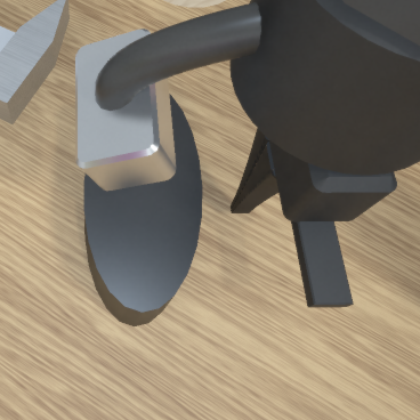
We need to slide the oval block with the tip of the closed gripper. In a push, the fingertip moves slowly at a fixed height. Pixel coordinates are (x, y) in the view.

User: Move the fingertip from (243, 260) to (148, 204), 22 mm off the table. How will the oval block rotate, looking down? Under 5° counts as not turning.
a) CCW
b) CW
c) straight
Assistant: c

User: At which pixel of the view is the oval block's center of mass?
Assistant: (139, 199)
